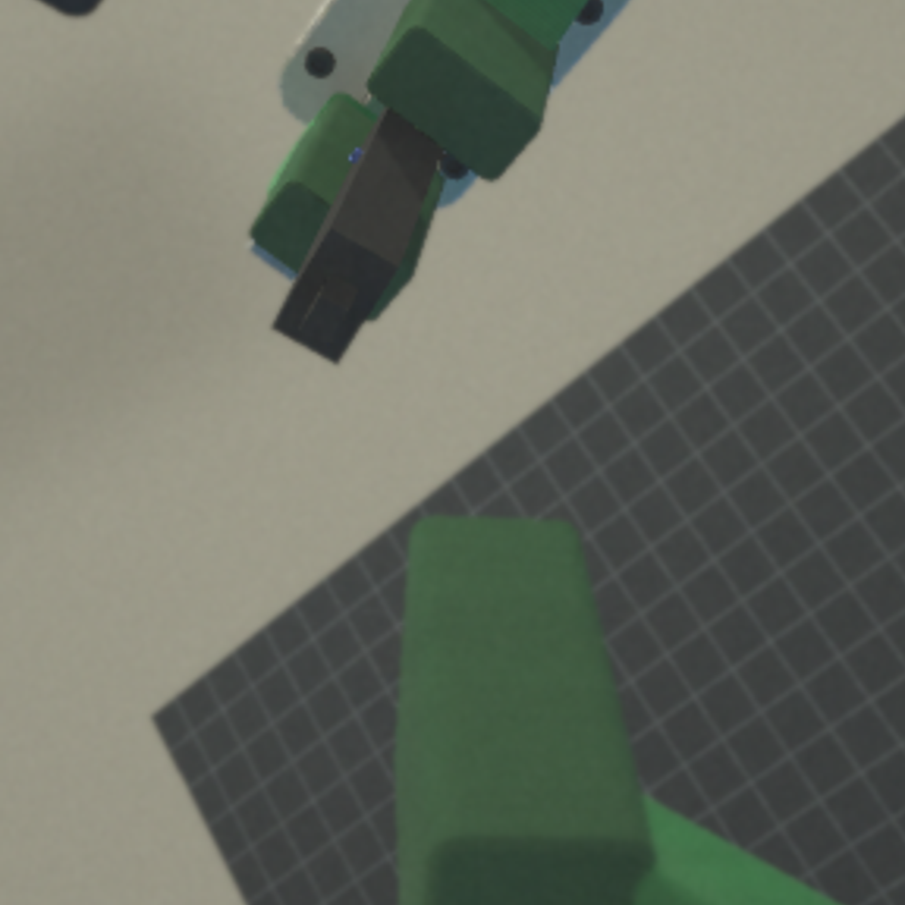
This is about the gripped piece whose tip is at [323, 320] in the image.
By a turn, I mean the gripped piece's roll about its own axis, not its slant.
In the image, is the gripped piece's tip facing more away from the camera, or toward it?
toward

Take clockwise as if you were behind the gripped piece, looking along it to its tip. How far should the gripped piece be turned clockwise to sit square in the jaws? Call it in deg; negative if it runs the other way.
-7.7
